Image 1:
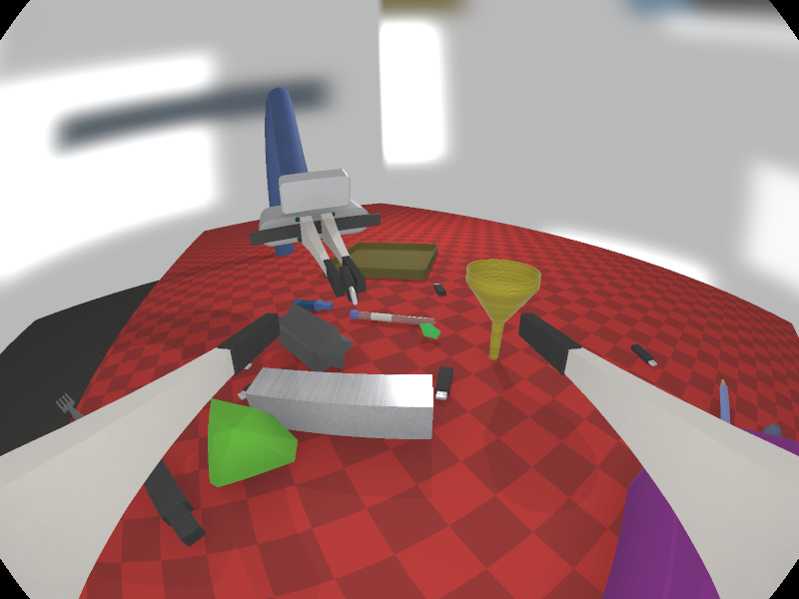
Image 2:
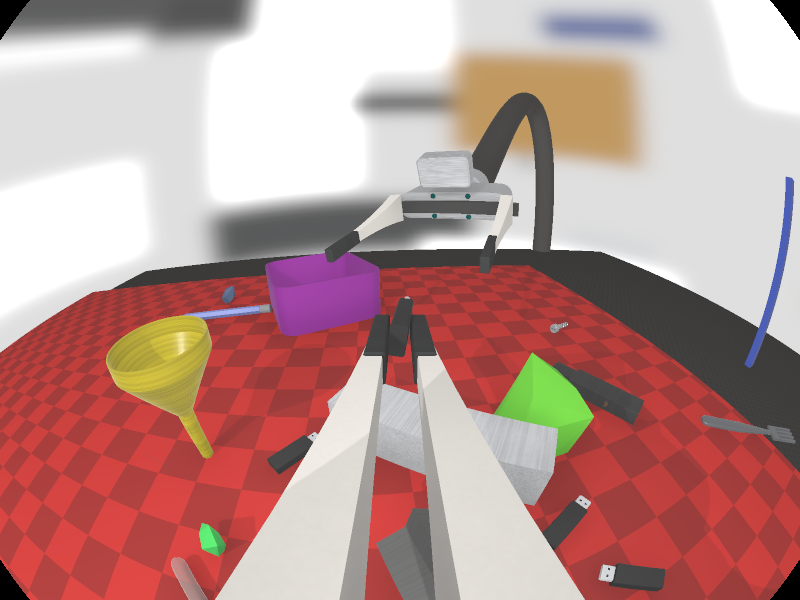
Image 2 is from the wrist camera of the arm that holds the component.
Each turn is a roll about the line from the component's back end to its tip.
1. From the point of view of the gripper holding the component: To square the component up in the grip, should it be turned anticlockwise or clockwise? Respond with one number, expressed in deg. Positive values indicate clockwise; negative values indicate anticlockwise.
-6

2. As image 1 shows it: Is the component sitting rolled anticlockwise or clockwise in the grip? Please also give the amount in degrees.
Anticlockwise, 6 degrees

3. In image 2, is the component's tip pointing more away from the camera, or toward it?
Away
